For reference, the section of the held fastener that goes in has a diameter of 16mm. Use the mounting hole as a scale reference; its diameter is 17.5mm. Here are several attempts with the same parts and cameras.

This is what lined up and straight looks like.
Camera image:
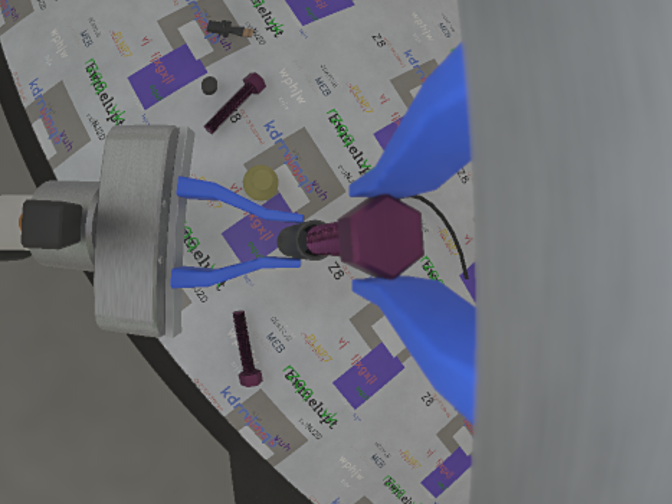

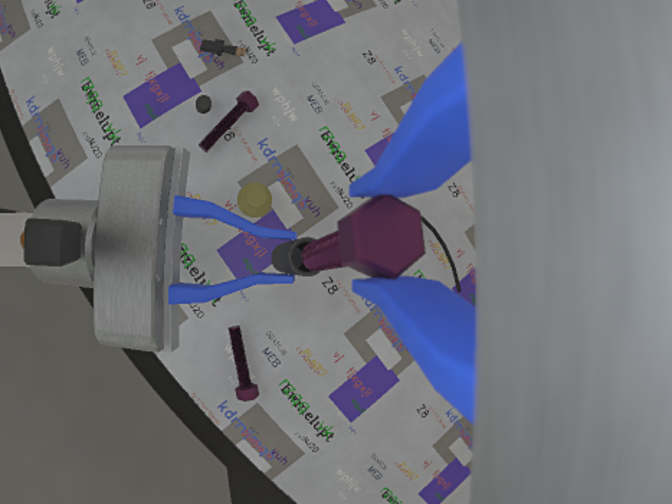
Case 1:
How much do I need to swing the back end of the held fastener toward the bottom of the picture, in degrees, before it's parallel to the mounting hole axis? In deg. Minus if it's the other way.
+4
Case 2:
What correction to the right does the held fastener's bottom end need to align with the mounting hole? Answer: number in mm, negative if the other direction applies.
+0.4
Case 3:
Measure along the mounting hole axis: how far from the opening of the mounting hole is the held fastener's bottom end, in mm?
Unclear when looking along the axis: about 11 to 35 mm. A side view would help.

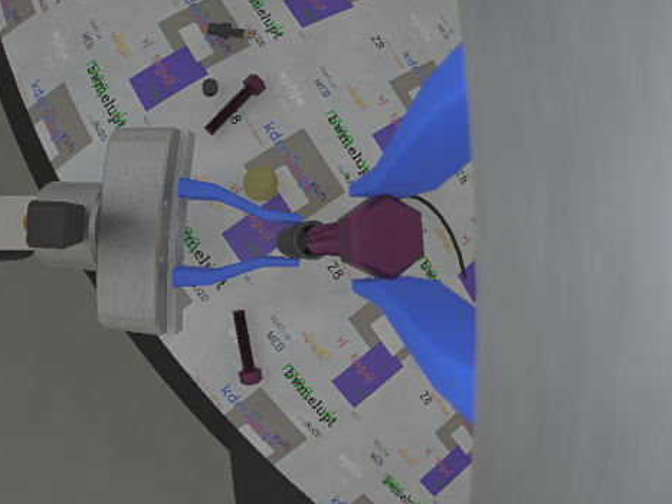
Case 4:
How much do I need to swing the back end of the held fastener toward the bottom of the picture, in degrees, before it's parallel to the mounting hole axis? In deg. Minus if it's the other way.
0
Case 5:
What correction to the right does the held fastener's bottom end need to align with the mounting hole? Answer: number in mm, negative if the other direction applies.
-0.1
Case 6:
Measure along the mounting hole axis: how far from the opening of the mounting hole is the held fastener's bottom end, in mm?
Unclear when looking along the axis: about 8 to 31 mm. A side view would help.

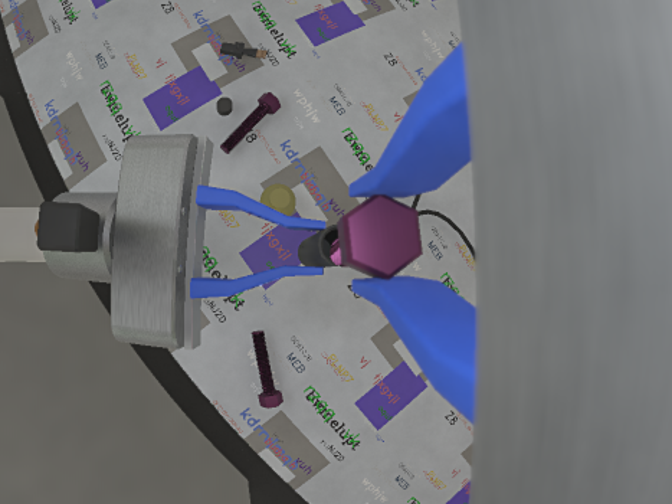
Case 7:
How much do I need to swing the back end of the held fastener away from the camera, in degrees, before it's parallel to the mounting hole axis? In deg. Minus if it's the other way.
+7
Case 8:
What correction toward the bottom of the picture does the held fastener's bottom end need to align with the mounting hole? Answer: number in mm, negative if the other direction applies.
-4.9
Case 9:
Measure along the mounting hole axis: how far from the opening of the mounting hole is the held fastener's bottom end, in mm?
Unclear from this far: about 0 to 18 mm. A closer look would help.
